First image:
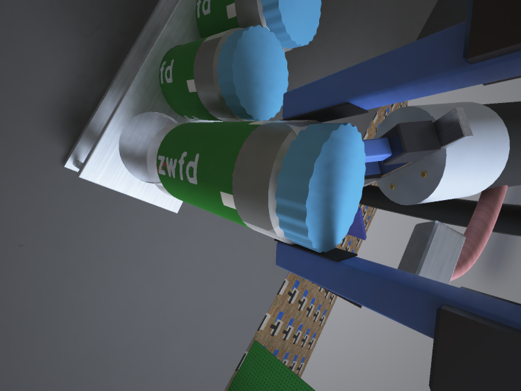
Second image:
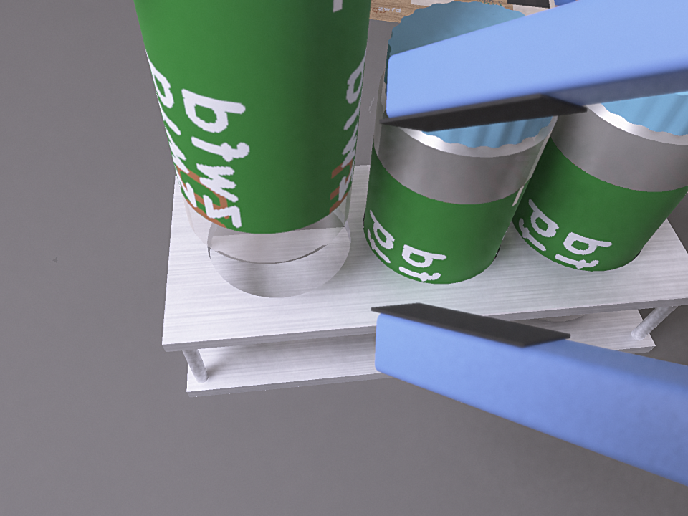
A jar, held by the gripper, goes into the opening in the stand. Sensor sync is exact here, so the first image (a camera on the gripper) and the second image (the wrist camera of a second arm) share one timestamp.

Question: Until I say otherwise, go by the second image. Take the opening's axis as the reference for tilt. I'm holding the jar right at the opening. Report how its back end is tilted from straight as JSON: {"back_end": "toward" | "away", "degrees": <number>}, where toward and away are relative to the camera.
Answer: {"back_end": "away", "degrees": 2.3}

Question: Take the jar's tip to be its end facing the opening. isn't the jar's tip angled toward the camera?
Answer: yes

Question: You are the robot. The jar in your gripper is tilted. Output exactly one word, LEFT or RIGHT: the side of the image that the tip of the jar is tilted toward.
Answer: LEFT

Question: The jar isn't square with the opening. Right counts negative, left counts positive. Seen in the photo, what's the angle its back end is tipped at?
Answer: -1.8°

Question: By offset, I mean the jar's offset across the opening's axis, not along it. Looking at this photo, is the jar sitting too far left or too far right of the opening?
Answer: It's sitting too far left.

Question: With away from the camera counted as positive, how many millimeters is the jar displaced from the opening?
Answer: -7.2 mm

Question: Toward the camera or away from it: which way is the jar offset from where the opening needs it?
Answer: Toward

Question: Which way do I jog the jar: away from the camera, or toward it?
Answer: away
